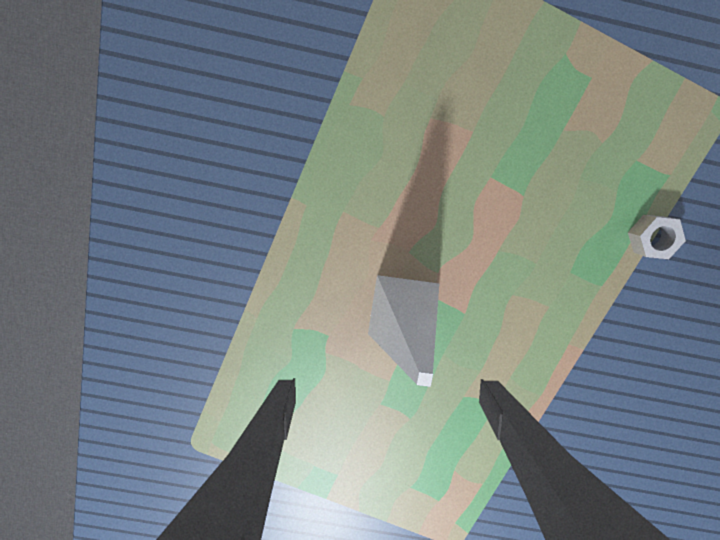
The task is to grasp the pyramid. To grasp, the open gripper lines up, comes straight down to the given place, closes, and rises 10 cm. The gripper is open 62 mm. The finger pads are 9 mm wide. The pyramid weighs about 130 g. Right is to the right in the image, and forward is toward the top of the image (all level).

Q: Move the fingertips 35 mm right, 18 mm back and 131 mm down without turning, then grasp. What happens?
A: The fingers miss it, and close on air.

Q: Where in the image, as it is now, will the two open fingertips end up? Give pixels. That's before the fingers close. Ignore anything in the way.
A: (378, 309) and (476, 309)

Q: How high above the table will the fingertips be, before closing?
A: 95 mm

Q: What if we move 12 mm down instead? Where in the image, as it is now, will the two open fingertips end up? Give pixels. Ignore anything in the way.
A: (300, 372) and (470, 373)

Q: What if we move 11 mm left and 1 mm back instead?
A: (262, 393) and (445, 394)
